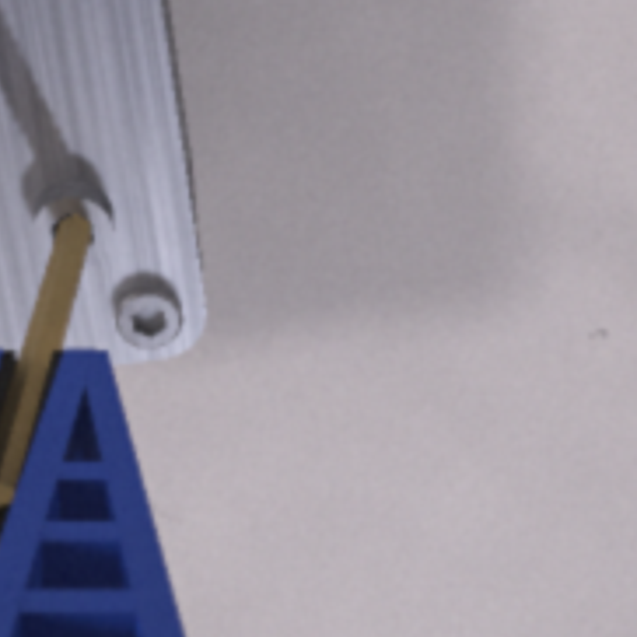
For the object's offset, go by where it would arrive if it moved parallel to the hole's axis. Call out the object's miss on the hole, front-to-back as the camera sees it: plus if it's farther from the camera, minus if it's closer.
-0.7 mm

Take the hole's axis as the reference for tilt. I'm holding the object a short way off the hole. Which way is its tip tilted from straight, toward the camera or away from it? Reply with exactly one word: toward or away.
away

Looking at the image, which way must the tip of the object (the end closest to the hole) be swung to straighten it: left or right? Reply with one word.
left

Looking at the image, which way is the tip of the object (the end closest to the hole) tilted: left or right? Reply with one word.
right
